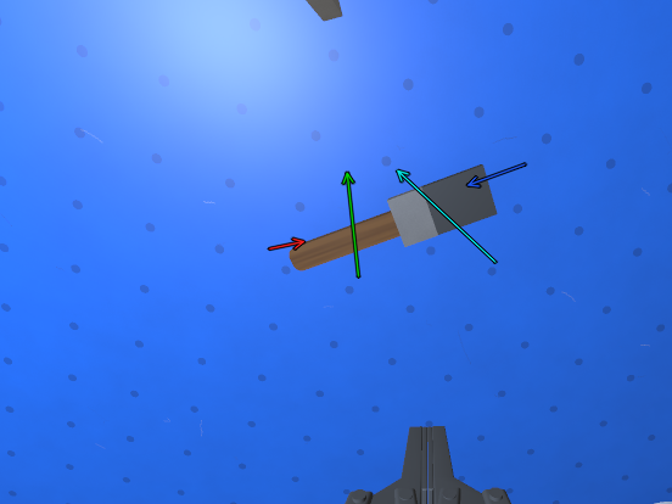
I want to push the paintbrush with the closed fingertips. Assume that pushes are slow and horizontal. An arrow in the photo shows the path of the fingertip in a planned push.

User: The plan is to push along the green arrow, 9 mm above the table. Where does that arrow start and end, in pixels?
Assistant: From (358, 276) to (347, 173)

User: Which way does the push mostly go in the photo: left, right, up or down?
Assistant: up

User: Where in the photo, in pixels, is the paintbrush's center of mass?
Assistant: (401, 221)

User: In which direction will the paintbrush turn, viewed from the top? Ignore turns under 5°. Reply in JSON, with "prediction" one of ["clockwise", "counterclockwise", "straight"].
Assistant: {"prediction": "clockwise"}
